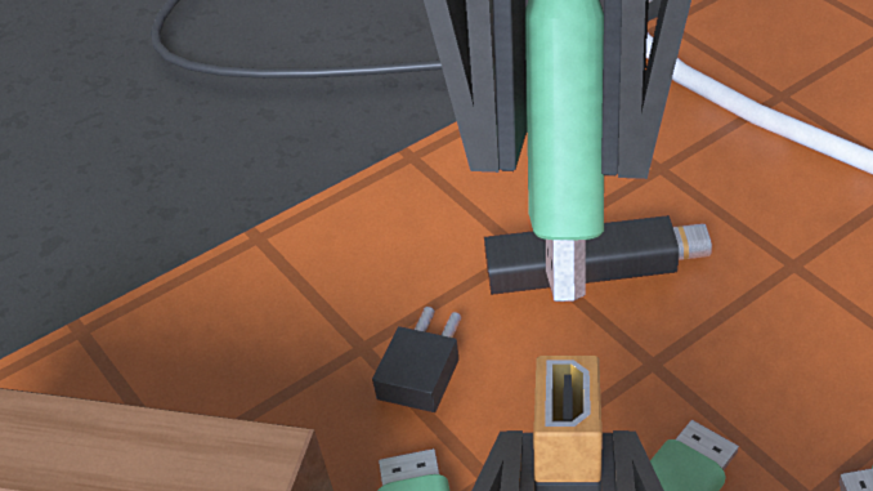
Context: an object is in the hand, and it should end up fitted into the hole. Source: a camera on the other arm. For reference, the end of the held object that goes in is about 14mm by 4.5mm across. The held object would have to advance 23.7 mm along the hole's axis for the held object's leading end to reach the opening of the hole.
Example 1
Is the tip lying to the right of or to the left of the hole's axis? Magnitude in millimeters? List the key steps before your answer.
Tip at (565, 286), hole at (567, 392)
Gap along the axis ≈ 23.7 mm
Pushed straight in, it lands at (566, 413)
Its miss has a component of 1.8 px to the left
Scale that way ≈ 6.36 px/mm
Offset = 1.8 / 6.36 = 0.3 mm
Answer: Left, 0.3 mm
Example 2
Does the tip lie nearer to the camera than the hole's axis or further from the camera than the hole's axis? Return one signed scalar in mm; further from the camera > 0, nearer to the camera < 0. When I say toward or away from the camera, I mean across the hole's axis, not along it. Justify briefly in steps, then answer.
Tip at (565, 286), hole at (567, 392)
Gap along the axis ≈ 23.7 mm
Pushed straight in, it lands at (566, 413)
Its miss has a component of 21.1 px nearer to the camera
Scale that way ≈ 4.09 px/mm
Offset = 21.1 / 4.09 = 5.2 mm
Answer: -5.2
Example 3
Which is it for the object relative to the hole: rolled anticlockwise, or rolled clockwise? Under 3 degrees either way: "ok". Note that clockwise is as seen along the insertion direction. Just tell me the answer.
Anticlockwise
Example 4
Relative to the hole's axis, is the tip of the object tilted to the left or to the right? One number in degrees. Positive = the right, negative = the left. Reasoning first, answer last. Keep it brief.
Tip at (565, 286)
30 mm back along its center line: (564, 72)
If it were straight, that would be at (565, 90)
The difference has a component of 1.6 px to the left
At about 7.66 px/mm, that's 1.6 / 7.66 = 0.2 mm
Its tail end leans asin(0.2 / 30) = 0° that way
Answer: 0
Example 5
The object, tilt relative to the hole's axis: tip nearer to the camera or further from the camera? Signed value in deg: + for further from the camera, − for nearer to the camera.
-17
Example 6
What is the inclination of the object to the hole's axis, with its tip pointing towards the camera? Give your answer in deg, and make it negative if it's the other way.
17
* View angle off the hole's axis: 51 degrees
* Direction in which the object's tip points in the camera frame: [0.01, 0.94, 0.33]
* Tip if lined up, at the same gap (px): (567, 266)
